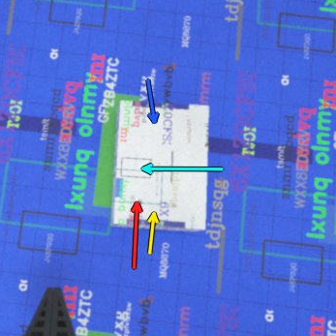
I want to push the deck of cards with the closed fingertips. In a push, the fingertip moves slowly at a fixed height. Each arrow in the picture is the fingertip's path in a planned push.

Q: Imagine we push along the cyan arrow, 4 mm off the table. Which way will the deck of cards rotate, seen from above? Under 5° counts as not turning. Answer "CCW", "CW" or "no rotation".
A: no rotation
